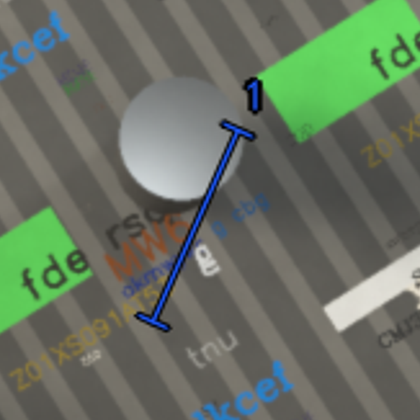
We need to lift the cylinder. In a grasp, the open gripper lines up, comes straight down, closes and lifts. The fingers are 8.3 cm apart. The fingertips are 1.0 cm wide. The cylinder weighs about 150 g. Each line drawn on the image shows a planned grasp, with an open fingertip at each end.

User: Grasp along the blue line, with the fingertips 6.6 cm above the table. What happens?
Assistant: A finger hits the cylinder on the way in.
